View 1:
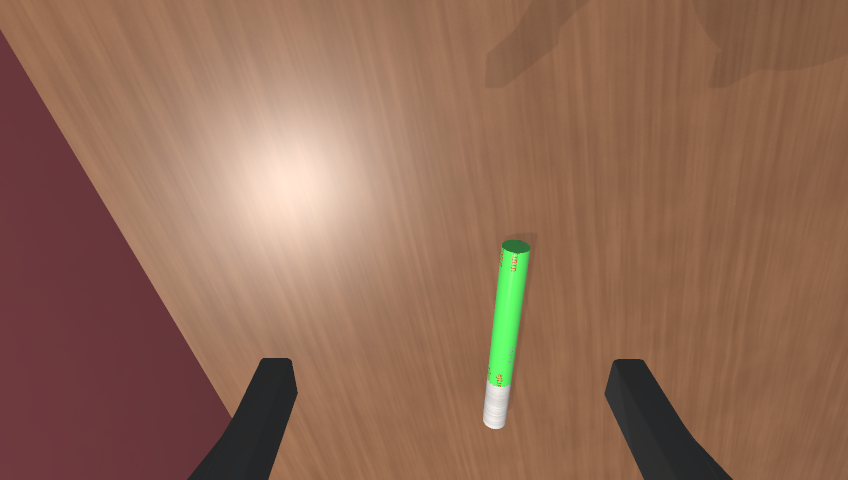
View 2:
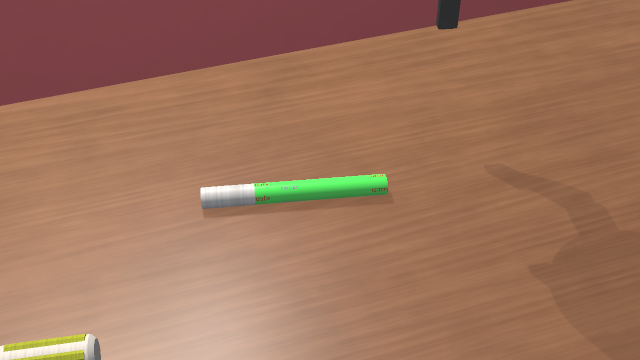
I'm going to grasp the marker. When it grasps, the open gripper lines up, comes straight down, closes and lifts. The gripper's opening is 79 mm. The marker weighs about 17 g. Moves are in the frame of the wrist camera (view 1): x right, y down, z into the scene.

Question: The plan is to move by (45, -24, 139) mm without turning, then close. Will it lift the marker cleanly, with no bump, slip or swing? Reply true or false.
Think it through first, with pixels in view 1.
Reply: Open fingertips: (444, 257) and (582, 258)
Their height above the table: 6 mm
Way in: clear.
The fingers overlap it by 10 mm from their tips.
Width at the pads: 15 mm
Once gripped, the pads press on it head-on.
Weight: about 17 g
Center of mass: (503, 343), 62 mm horizontally from the middle of where it's gripped
The pads can hold that.
Answer: true
